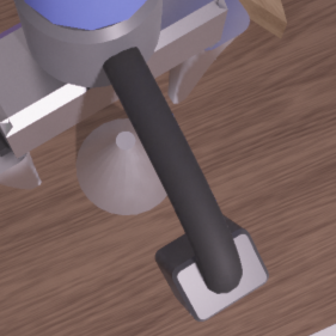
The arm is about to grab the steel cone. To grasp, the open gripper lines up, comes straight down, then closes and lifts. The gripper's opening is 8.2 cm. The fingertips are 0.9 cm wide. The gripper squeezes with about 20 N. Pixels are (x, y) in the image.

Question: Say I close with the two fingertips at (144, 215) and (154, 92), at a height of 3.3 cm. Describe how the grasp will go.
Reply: It slips out as the fingers close.
